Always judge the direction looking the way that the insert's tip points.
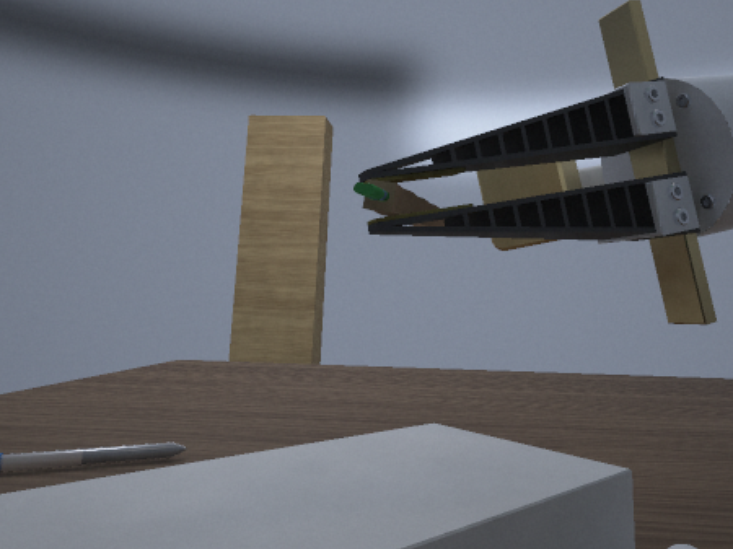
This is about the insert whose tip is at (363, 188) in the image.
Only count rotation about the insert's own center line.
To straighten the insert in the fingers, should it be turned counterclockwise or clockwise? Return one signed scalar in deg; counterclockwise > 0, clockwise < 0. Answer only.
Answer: -19
